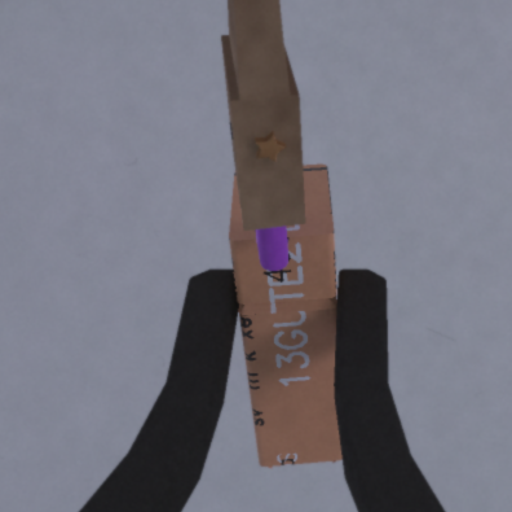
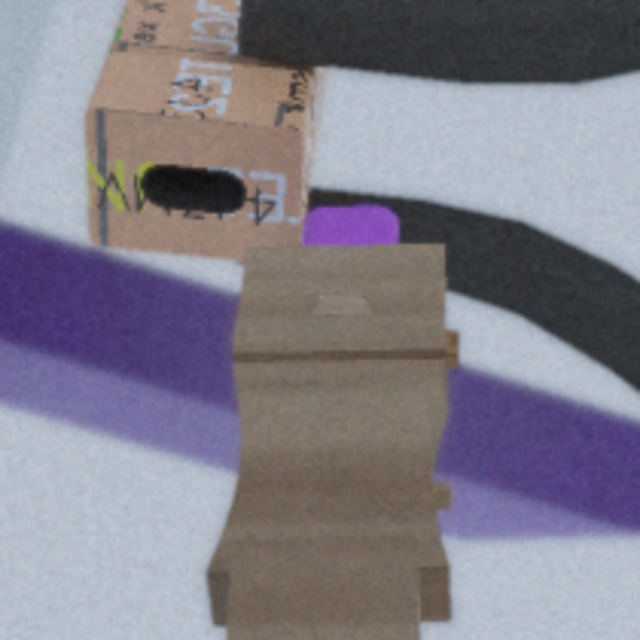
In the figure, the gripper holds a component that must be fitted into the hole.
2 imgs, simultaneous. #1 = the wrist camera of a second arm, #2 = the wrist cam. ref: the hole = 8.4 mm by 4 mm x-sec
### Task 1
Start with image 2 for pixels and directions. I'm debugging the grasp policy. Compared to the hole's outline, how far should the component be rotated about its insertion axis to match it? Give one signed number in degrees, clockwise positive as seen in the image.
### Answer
6.4°
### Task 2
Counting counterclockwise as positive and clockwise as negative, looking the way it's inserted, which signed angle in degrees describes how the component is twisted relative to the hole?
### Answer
6.4°
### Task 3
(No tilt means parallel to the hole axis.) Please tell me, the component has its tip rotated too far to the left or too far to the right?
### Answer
Too far to the left.
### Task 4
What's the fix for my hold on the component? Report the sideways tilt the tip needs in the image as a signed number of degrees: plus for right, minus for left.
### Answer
2.0°
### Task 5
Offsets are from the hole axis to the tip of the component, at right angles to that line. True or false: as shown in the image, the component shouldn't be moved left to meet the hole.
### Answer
False
